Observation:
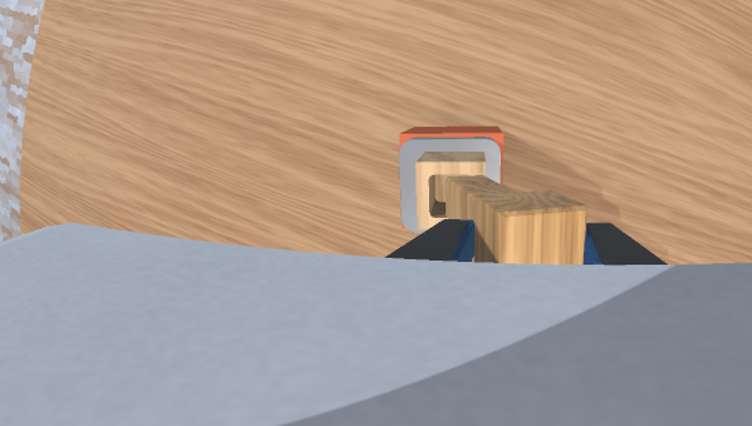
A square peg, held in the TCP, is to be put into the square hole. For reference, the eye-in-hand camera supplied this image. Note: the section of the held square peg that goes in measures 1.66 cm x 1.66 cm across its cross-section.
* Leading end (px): [465, 196]
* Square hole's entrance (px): [450, 196]
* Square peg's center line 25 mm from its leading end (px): [484, 210]
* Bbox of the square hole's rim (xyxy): [428, 174, 473, 217]
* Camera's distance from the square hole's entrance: 18.4 cm
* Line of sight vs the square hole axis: 12.5°
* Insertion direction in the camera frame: [-0.02, -0.16, 0.99]
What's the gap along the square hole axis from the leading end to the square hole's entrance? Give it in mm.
Can't tell exactly from nearly end-on: roughly 0 to 19 mm. A side view would help.
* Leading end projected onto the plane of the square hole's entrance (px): [465, 195]
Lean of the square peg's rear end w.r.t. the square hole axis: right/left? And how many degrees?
15.9° right
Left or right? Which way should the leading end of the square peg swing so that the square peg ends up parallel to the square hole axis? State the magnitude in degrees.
15.9° right
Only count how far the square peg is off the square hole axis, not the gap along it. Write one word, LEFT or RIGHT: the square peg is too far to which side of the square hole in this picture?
RIGHT
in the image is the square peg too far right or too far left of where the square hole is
too far right
